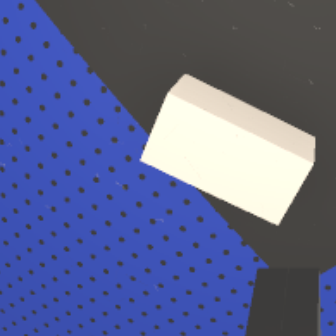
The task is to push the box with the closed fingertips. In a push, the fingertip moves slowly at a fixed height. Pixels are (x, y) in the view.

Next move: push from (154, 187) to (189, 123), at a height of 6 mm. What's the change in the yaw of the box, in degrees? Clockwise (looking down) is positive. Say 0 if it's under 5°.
31
